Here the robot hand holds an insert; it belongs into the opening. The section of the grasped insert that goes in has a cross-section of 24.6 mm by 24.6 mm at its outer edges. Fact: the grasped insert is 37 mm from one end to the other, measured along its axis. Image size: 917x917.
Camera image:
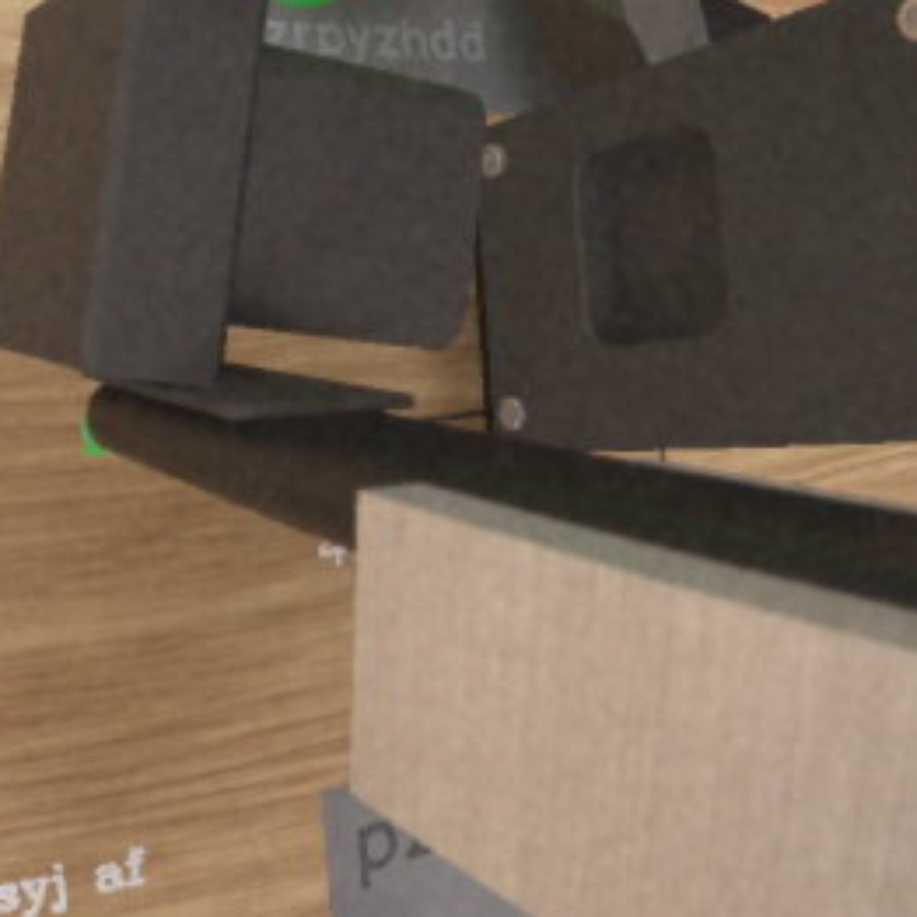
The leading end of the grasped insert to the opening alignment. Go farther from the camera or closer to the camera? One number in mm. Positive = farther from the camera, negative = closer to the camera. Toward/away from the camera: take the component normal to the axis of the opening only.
+9.6

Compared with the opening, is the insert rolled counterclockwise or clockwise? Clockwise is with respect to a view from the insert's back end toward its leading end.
Clockwise

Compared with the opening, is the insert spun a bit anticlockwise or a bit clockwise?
clockwise

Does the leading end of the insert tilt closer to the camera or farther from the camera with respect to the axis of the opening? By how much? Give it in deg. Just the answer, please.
Closer, 1°

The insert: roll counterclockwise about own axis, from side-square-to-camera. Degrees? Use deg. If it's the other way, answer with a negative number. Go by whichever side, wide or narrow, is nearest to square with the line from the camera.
+7

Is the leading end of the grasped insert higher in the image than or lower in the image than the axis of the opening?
Higher

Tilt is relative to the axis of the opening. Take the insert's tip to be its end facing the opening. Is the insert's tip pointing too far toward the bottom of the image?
Yes

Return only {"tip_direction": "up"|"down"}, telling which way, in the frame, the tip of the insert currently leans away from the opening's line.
{"tip_direction": "down"}

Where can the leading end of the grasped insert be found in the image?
(404, 221)

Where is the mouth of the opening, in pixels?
(645, 239)

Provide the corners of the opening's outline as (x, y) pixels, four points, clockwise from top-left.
(571, 159), (706, 117), (728, 332), (588, 349)

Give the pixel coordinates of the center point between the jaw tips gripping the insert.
(156, 175)

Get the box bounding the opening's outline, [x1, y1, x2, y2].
[571, 117, 728, 349]

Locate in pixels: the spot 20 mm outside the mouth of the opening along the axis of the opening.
(521, 238)

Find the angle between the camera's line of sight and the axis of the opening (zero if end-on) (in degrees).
46°

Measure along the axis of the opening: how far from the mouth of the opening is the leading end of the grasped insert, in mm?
42.4 mm

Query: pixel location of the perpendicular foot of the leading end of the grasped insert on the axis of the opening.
(355, 236)

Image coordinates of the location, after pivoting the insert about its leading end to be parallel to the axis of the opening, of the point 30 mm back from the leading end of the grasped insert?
(118, 217)

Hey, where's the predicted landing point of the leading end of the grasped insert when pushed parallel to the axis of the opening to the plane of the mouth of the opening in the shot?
(701, 227)
